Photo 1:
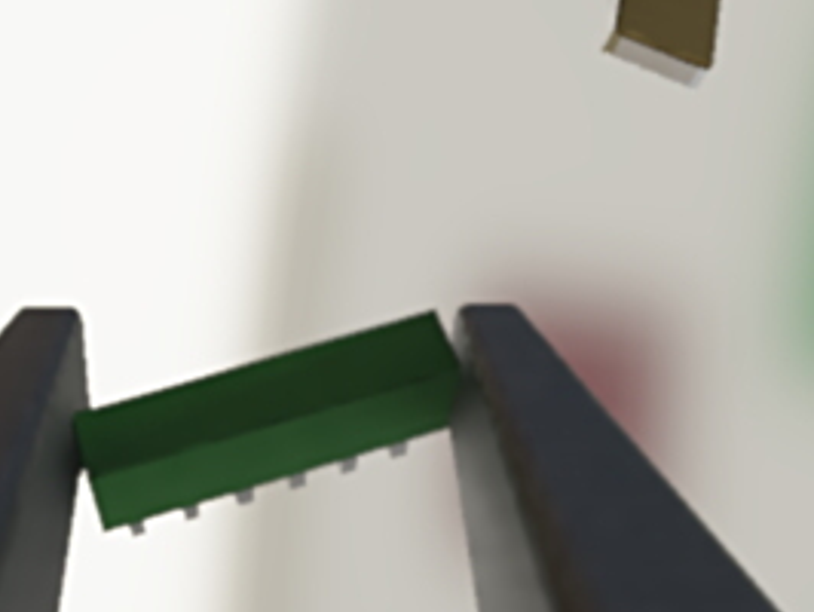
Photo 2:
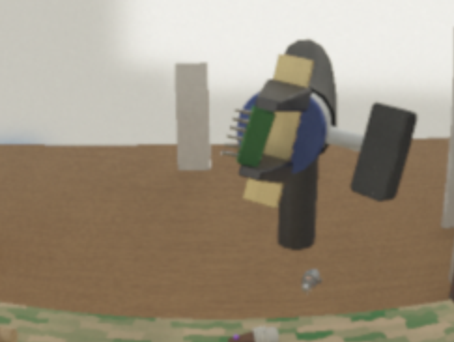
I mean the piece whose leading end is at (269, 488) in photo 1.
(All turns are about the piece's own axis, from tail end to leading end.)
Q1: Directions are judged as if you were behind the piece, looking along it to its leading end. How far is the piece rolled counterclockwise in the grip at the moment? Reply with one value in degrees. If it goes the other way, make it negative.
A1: 18
